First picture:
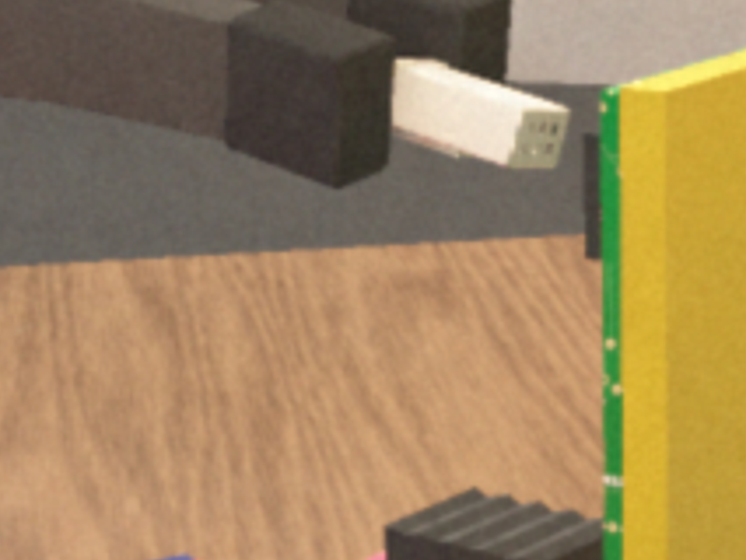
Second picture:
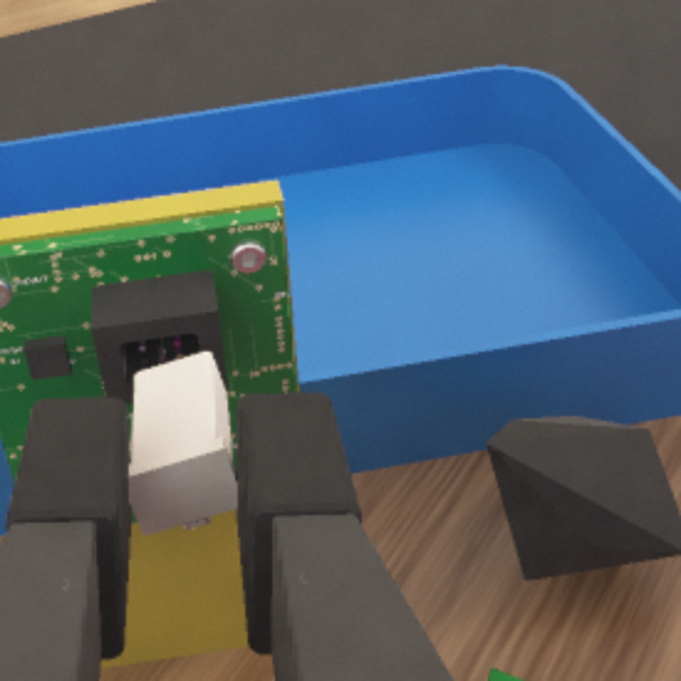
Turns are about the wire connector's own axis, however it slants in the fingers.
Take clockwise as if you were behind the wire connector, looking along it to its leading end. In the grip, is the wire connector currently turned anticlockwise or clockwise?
anticlockwise
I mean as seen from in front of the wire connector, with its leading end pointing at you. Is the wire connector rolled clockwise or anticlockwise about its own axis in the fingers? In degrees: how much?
18 deg clockwise
